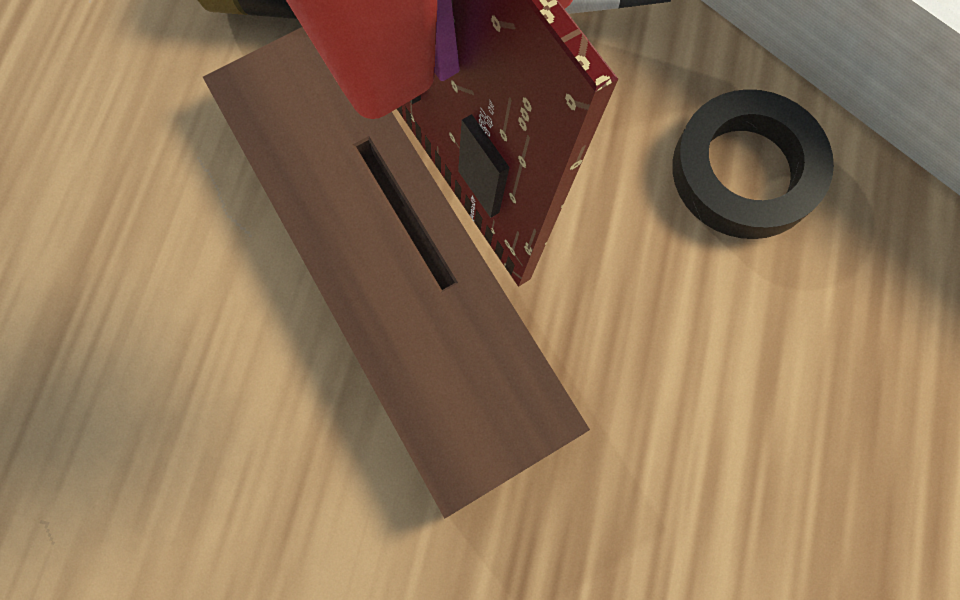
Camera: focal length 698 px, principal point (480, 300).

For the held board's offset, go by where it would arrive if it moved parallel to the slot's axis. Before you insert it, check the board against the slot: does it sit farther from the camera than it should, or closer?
Closer

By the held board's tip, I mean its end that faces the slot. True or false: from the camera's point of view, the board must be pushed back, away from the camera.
True

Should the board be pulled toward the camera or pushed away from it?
pushed

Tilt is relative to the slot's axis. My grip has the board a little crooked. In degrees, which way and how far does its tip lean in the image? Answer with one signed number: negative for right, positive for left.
4°

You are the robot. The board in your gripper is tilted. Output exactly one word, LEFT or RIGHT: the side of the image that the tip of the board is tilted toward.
LEFT

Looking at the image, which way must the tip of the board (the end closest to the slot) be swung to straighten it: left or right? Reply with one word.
right

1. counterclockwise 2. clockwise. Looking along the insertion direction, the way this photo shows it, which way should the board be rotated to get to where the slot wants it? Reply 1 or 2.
2

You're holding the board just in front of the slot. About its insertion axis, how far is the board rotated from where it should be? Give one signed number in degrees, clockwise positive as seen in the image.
-3°

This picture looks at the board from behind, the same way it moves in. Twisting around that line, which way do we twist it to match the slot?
Clockwise.

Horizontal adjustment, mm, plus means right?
-7.2 mm
